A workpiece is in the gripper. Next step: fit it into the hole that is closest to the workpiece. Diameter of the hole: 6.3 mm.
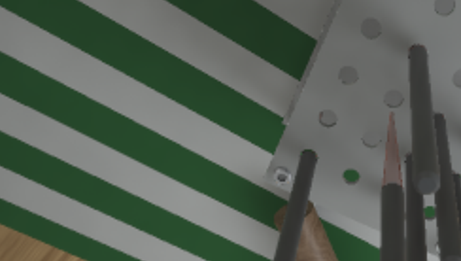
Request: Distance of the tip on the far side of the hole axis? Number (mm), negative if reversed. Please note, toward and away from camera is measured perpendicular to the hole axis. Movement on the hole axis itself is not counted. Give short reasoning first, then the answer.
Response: Tip at (391, 112), hole at (393, 98)
Gap along the axis ≈ 9.8 mm
Pushed straight in, it lands at (391, 100)
Its miss has a component of 1.2 px farther from the camera
Scale that way ≈ 2.95 px/mm
Offset = 1.2 / 2.95 = 0.4 mm
Answer: 0.4
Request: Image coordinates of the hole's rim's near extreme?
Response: (393, 89)
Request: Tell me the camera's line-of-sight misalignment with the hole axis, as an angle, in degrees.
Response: 23
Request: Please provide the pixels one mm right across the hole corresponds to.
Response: 3.1
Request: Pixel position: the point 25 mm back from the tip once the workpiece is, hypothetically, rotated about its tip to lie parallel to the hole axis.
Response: (390, 149)
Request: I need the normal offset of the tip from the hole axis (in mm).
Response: 0.7
